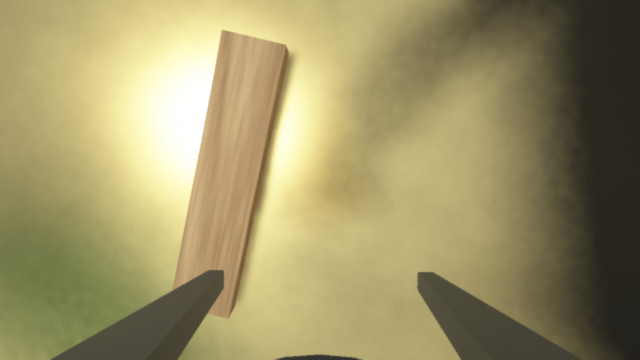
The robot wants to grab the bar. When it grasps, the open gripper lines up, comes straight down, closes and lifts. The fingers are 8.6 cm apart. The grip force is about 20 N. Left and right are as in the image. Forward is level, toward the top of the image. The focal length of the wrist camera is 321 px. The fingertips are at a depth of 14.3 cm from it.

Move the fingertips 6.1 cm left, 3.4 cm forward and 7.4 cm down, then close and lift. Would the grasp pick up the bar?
Yes
